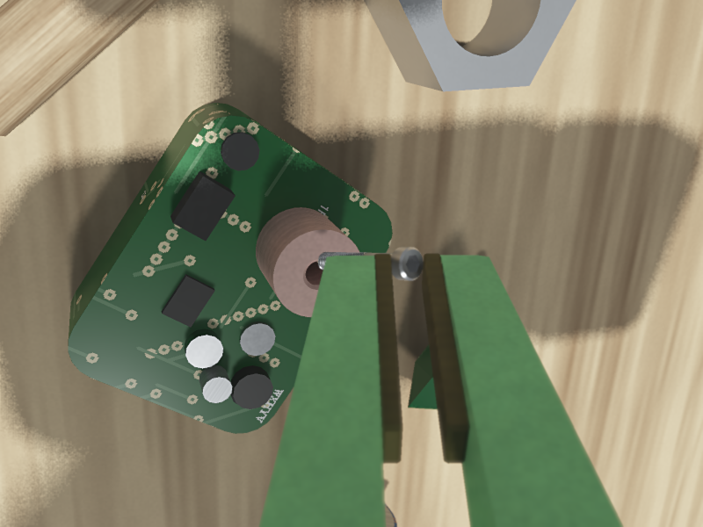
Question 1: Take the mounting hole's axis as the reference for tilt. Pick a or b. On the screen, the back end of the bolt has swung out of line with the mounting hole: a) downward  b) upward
b
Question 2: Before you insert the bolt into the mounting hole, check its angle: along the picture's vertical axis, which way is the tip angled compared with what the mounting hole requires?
Down
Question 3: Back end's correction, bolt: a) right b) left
b
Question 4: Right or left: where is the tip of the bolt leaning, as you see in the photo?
left
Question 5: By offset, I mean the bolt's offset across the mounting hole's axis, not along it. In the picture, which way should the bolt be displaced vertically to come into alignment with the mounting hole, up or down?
Down
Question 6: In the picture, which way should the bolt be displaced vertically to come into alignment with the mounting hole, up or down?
Down
